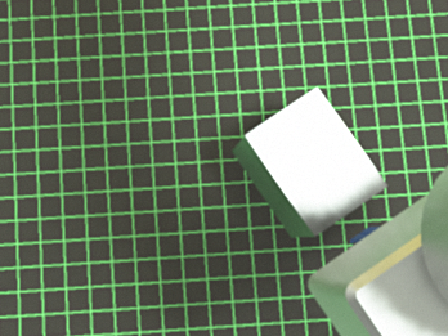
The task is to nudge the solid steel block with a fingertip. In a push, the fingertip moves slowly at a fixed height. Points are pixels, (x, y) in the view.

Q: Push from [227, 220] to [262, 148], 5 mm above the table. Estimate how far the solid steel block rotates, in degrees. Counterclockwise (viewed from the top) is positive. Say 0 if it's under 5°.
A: -39
